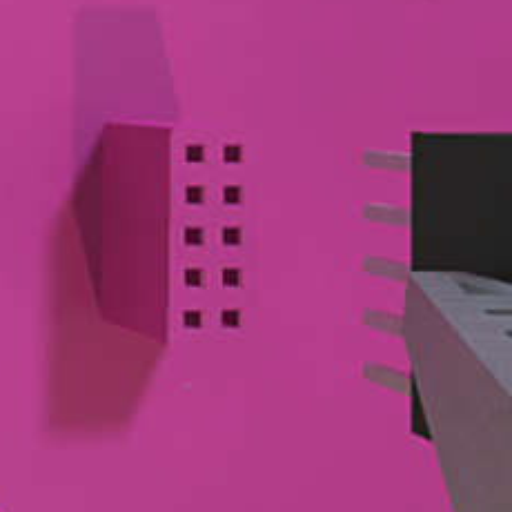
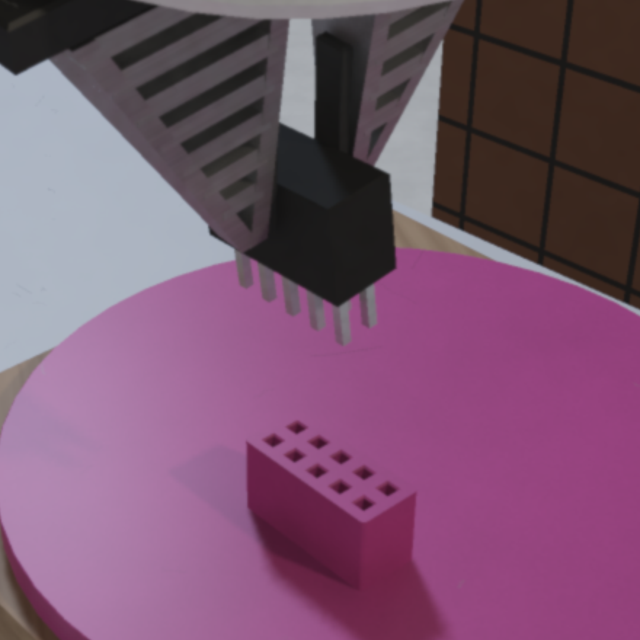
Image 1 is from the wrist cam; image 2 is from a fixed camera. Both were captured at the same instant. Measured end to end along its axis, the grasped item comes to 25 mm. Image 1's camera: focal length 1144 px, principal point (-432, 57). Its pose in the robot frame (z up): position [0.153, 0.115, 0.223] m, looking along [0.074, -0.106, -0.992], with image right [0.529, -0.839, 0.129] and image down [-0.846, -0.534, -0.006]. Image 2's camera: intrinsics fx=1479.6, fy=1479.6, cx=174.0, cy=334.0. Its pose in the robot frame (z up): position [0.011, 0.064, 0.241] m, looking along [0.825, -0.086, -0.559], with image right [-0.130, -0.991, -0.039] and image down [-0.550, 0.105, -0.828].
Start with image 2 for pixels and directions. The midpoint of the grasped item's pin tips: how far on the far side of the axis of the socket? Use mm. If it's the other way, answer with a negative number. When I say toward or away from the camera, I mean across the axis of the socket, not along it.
-1.1

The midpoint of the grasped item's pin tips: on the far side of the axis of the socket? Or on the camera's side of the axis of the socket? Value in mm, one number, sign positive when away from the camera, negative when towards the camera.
-1.1

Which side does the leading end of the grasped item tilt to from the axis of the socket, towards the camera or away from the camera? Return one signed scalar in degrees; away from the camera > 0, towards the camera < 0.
+5

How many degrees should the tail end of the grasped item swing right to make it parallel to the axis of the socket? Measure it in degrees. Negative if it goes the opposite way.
+6
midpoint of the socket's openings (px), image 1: (213, 237)
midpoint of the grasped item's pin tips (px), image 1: (397, 264)
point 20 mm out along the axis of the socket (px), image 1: (344, 265)
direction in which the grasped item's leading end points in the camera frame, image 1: [0.01, 0.01, 1.00]
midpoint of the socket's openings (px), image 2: (329, 463)
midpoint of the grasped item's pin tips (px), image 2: (306, 303)
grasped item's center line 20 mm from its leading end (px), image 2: (292, 187)
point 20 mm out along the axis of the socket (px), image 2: (331, 358)
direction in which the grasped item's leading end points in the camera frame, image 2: [0.15, 0.77, 0.62]
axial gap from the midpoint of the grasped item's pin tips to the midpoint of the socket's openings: 30.2 mm
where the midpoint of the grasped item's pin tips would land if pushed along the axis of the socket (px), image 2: (304, 467)
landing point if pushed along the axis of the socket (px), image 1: (187, 221)

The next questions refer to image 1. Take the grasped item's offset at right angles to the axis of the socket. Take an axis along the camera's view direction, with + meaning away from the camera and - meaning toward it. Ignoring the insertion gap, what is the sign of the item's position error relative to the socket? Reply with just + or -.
-

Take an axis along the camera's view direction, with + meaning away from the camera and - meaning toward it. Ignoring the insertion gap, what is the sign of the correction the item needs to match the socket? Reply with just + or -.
+
